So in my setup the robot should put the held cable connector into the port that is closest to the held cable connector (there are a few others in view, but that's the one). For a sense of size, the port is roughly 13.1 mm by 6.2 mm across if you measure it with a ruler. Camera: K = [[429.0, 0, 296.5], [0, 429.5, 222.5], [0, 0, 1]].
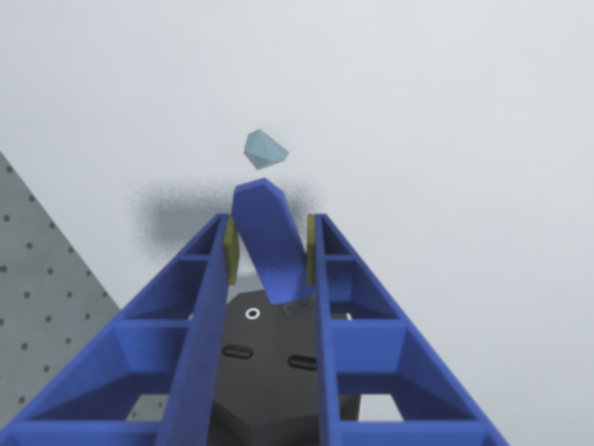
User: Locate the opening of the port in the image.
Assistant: [303, 362]
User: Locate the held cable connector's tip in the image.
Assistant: [300, 308]
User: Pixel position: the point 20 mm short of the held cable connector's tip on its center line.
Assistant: [281, 261]
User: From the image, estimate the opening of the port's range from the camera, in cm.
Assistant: 17.4 cm
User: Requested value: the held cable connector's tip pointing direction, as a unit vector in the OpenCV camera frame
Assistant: [0.31, 0.83, 0.46]
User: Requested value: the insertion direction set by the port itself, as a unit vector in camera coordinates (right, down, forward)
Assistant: [0.04, 0.80, 0.60]
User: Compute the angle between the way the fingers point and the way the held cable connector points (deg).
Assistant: 98 deg
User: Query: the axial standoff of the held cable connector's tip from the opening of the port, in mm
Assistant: 33.4 mm
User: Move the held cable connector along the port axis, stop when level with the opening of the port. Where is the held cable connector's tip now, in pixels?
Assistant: [303, 368]
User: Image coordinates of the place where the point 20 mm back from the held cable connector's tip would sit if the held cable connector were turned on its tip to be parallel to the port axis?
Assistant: [298, 264]
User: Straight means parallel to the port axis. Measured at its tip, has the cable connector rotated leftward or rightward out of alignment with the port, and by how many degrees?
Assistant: Rightward, 16°
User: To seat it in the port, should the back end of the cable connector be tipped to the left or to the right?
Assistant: right
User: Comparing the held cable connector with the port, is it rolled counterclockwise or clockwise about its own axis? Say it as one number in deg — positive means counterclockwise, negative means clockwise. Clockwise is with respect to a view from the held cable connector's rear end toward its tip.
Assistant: 13
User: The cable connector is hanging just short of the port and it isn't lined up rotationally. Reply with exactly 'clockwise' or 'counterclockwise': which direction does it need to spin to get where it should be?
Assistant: clockwise
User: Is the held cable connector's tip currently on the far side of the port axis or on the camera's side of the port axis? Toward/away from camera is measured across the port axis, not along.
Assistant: camera's side
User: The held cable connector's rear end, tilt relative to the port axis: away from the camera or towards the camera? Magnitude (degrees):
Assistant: away, 8 deg
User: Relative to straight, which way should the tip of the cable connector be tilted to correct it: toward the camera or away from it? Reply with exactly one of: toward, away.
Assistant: away
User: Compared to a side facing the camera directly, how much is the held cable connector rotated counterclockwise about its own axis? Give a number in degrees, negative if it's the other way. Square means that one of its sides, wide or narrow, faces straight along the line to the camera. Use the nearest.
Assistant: -15
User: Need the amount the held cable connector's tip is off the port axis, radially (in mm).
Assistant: 2.7 mm
